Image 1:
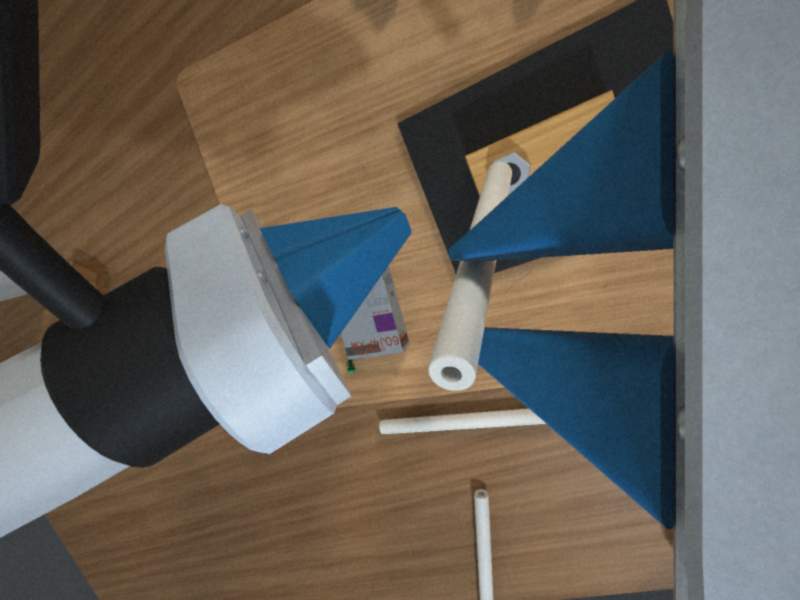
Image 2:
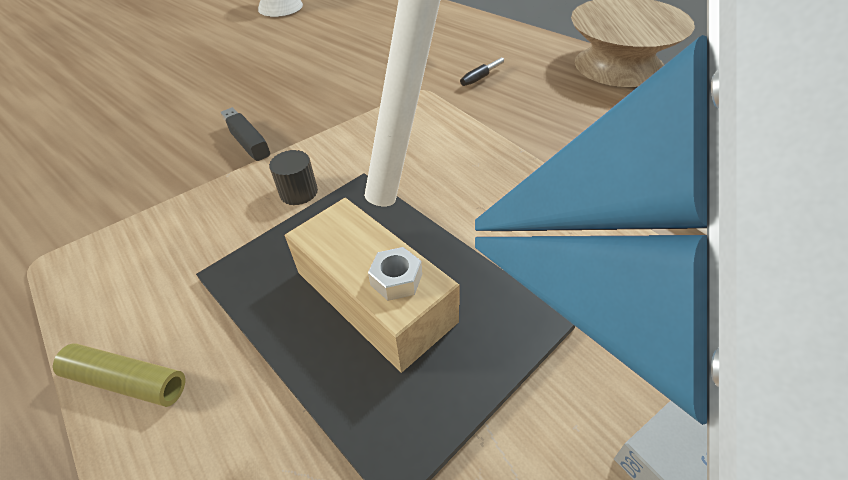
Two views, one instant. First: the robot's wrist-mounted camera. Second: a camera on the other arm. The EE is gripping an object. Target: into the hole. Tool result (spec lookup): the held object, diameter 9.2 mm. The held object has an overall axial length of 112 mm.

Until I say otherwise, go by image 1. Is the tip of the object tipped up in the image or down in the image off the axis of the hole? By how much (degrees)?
up, 17°
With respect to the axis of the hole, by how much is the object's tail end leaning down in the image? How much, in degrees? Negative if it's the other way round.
17
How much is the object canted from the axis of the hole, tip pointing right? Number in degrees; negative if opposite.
-3
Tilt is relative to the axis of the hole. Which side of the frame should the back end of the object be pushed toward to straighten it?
Left
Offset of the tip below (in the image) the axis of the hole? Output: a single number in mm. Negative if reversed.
-1.6
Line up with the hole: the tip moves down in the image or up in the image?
down
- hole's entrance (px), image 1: x=509, y=174
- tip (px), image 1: x=499, y=173
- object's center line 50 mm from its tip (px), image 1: x=485, y=231
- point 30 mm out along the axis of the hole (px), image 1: x=501, y=177
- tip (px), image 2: x=380, y=197
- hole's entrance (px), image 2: x=394, y=265
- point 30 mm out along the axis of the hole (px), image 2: x=386, y=201
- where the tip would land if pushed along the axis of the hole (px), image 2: x=390, y=267
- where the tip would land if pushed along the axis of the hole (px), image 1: x=509, y=170
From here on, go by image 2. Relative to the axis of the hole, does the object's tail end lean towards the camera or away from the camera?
away
